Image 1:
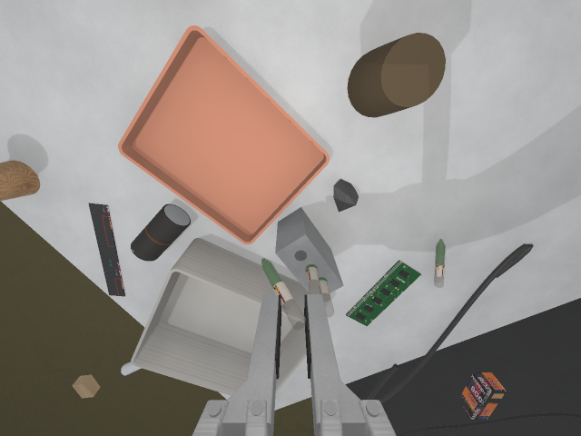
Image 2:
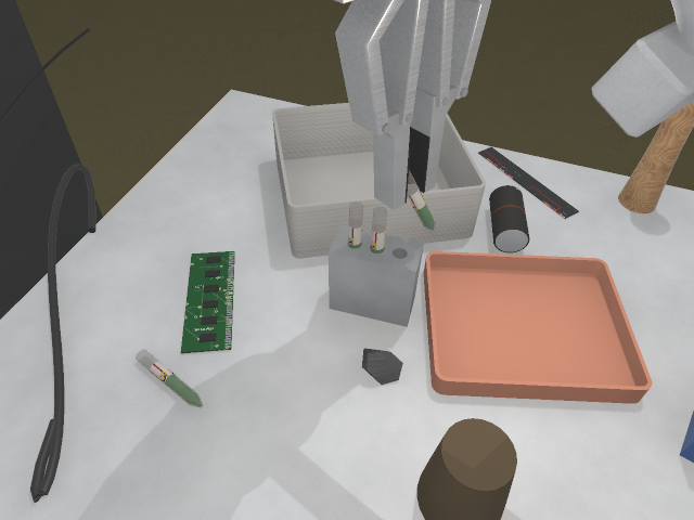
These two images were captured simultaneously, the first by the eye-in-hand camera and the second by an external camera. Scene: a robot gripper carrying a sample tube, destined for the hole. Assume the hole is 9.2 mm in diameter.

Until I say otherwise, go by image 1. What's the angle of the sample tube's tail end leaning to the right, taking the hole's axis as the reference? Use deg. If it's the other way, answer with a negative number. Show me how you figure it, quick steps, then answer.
Tip at (262, 258)
50 mm back along its center line: (294, 314)
If it were straight, that would be at (253, 312)
The difference has a component of 40.5 px to the right
At about 1.87 px/mm, that's 40.5 / 1.87 = 21.7 mm
Its tail end leans asin(21.7 / 50) = 26° that way, so its tip points to the left
So: 26

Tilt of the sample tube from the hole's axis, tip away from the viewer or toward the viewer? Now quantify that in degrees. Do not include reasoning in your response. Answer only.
Toward, 9°

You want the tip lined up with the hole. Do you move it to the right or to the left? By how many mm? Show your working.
Tip at (262, 258), hole at (300, 255)
Gap along the axis ≈ 4.6 mm
Pushed straight in, it lands at (263, 255)
Its miss has a component of 37.4 px to the left
Scale that way ≈ 1.36 px/mm
Offset = 37.4 / 1.36 = 27.5 mm
So: Right, 27.5 mm
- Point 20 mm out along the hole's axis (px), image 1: (302, 272)
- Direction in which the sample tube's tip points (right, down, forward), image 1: [-0.44, -0.49, 0.75]
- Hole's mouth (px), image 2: (400, 253)
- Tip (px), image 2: (432, 229)
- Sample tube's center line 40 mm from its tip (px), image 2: (412, 192)
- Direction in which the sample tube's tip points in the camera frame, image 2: [0.41, 0.50, 0.76]
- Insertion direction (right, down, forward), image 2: [-0.02, 0.69, 0.73]
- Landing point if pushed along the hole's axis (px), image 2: (431, 234)

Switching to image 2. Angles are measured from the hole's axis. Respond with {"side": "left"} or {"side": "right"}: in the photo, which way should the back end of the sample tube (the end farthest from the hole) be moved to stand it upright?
{"side": "right"}

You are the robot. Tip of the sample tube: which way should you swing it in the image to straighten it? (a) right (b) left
b
